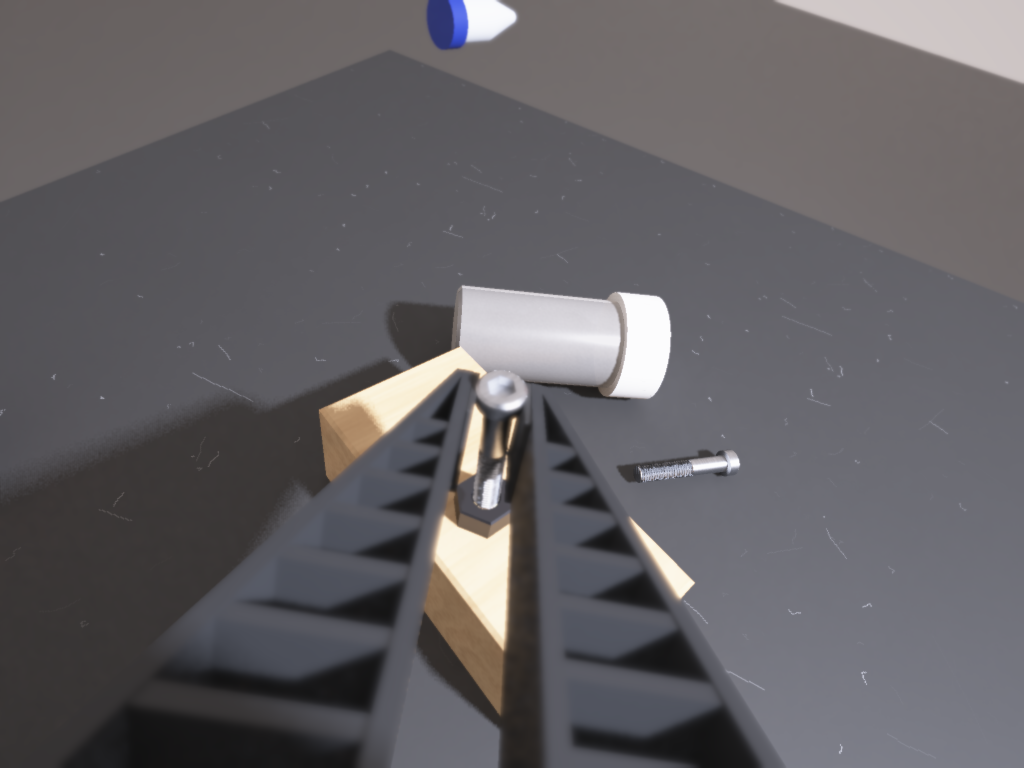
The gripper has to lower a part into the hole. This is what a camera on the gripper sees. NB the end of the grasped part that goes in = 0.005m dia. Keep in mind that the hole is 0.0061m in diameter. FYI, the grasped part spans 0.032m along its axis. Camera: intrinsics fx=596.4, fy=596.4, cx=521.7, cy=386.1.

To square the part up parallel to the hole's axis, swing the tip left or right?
left

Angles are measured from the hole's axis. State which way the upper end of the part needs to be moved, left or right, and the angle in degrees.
Right, 3 degrees

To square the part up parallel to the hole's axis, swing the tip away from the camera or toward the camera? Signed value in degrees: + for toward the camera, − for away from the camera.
+1

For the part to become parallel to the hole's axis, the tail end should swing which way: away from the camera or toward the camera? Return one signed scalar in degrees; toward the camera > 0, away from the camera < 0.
-1

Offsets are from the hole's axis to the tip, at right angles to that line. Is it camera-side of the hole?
Yes.

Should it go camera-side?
No.

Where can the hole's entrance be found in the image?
(486, 495)

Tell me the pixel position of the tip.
(486, 498)

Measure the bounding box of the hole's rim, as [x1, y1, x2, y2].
[471, 482, 501, 508]

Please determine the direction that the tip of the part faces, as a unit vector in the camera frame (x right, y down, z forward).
[-0.12, 0.66, 0.74]

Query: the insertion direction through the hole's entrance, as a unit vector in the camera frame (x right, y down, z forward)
[-0.18, 0.66, 0.73]

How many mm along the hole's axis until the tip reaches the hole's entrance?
7 mm

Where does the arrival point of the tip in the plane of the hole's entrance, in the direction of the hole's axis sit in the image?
(481, 517)

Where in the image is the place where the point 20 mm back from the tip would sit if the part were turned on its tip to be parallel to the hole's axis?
(502, 433)
